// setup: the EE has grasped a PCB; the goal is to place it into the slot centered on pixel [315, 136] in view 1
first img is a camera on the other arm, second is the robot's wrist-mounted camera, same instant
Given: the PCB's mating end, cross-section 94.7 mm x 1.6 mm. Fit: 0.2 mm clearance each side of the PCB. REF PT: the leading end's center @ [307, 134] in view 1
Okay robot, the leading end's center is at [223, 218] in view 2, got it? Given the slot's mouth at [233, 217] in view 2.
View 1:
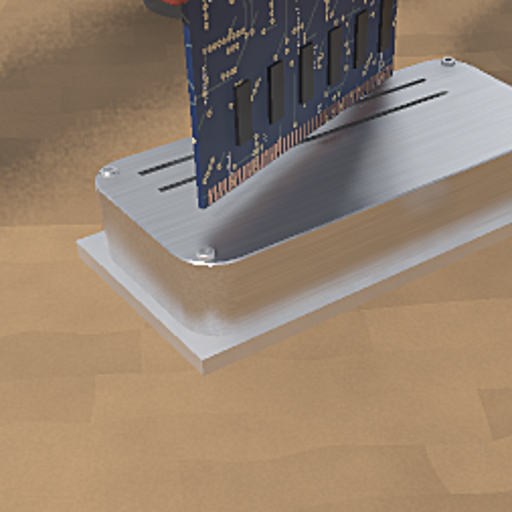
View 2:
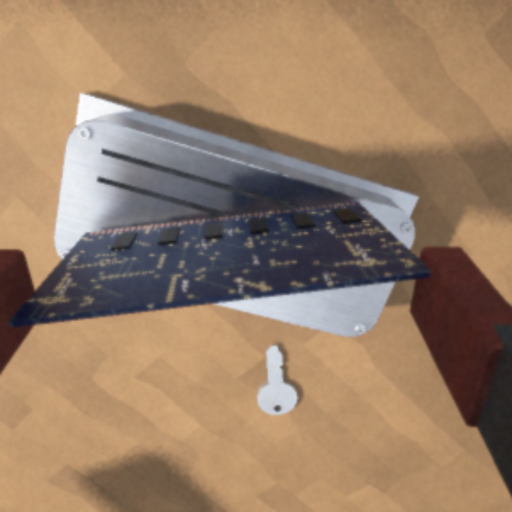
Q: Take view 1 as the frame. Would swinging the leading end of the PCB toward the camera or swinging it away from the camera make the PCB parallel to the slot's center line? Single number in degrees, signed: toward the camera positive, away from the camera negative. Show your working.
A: If it were straight, the PCB would be seen about 63° from end-on
It's seen about 66° from end-on
Its tail end leans 66 - 63 = 3° away from the camera, so its leading end points toward the camera
Answer: -3
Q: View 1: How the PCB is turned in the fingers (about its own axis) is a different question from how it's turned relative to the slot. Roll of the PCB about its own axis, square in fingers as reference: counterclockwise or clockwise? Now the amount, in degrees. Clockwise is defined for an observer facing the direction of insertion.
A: counterclockwise, 5 degrees
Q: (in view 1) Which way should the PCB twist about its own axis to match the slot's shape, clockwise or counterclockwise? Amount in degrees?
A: clockwise, 22 degrees
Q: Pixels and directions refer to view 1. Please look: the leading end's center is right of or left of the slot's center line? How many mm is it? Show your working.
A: Leading end at [307, 134], slot at [315, 136]
Gap along the axis ≈ 2.1 mm
Pushed straight in, it lands at [307, 142]
Its miss has a component of 8.3 px left
Scale that way ≈ 3.79 px/mm
Offset = 8.3 / 3.79 = 2.2 mm
Answer: left, 2.2 mm
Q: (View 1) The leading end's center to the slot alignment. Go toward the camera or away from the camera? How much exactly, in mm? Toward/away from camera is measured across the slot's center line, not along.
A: away, 2.9 mm
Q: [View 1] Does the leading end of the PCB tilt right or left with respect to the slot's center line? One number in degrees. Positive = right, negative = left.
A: -1
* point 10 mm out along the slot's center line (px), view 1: [315, 99]
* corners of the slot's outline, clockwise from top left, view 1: [165, 186], [439, 92], [444, 94], [169, 189]
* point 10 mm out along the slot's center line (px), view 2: [233, 225]
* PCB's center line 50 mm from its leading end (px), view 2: [223, 274]
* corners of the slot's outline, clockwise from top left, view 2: [104, 178], [354, 248], [352, 253], [103, 183]
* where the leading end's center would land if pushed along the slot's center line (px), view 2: [223, 217]
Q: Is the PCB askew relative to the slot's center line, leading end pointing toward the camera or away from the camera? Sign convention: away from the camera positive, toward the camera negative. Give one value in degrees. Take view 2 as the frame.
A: 1
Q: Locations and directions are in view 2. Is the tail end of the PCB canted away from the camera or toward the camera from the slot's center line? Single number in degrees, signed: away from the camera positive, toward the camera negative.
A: -1
